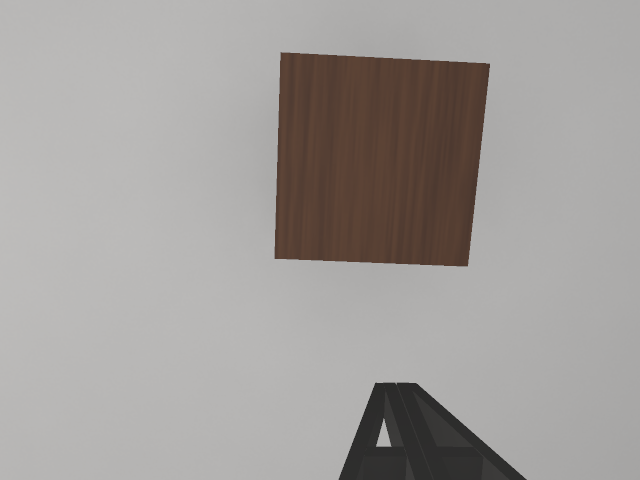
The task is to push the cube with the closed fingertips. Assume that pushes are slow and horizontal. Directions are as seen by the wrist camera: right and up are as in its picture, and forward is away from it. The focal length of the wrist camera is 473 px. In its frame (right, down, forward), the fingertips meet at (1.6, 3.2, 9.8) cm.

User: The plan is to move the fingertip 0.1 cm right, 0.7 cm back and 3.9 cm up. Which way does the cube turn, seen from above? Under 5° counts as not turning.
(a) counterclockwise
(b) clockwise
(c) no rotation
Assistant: a

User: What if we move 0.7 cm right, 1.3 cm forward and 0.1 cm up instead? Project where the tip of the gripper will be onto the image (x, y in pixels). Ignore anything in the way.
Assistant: (416, 373)

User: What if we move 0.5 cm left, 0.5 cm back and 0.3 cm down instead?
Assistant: (372, 418)

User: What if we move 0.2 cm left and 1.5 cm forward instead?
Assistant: (378, 375)
